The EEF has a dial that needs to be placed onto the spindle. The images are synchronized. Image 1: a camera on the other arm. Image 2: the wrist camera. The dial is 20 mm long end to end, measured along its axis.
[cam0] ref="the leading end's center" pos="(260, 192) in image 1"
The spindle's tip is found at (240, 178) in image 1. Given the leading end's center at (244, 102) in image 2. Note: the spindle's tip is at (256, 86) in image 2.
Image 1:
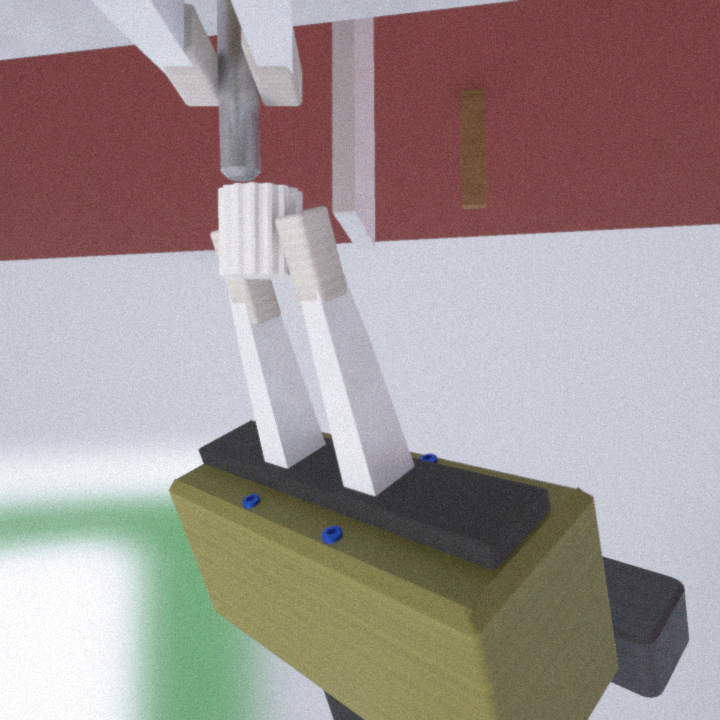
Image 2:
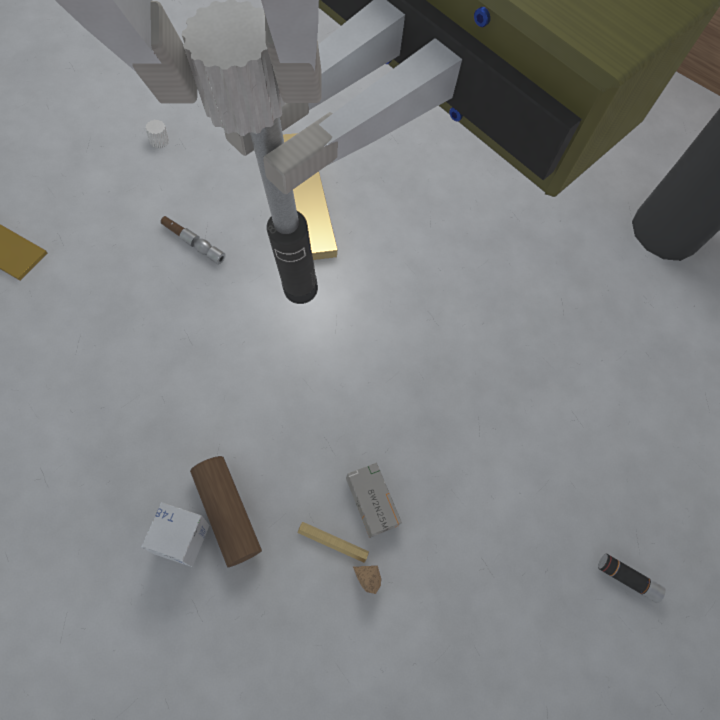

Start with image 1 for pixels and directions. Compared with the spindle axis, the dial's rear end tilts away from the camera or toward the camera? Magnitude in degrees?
toward, 1°
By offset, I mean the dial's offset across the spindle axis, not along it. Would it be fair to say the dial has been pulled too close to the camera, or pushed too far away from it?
pushed
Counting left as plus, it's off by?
-4.4 mm
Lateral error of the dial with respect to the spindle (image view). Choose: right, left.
Right
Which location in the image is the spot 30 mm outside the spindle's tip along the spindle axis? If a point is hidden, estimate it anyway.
(243, 313)
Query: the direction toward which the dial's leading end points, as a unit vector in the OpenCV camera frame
[0.00, -1.00, -0.07]
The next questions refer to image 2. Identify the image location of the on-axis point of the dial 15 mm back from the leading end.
(232, 51)
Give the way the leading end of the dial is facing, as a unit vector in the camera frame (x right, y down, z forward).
[0.00, 0.33, 0.94]
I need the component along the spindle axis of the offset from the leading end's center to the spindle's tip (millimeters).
1.7 mm
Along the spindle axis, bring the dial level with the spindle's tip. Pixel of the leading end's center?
(246, 108)
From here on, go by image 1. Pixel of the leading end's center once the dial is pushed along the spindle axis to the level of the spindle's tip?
(260, 184)
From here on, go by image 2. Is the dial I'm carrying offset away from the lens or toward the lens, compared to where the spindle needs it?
It's offset toward the lens.
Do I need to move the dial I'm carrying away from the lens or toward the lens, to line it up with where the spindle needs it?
I need to move it away from the lens.
